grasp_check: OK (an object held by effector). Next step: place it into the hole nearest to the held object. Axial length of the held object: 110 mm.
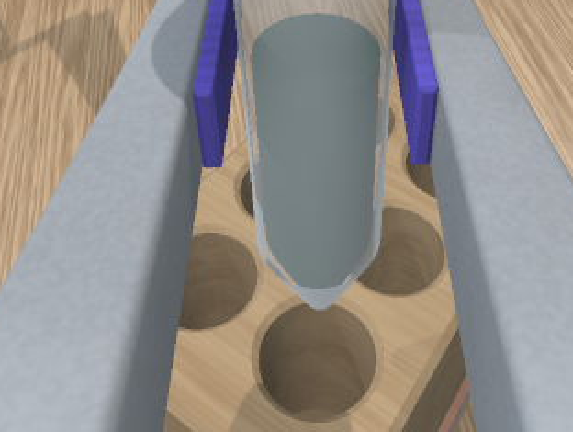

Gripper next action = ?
It's lined up and straight, so push it straight in.
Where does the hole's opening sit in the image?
[317, 352]
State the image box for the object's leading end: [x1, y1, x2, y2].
[305, 283, 334, 309]
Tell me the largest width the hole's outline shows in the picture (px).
118 px
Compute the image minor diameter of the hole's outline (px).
116 px
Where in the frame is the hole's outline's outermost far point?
[318, 297]
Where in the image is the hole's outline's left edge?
[258, 351]
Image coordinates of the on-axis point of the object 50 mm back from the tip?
[316, 106]
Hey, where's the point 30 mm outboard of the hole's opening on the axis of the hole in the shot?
[319, 262]
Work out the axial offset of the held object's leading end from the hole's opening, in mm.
18.9 mm
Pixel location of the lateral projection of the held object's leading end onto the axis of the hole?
[318, 298]
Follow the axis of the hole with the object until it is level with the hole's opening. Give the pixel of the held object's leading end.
[318, 350]
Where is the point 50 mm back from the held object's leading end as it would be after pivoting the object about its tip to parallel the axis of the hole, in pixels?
[323, 103]
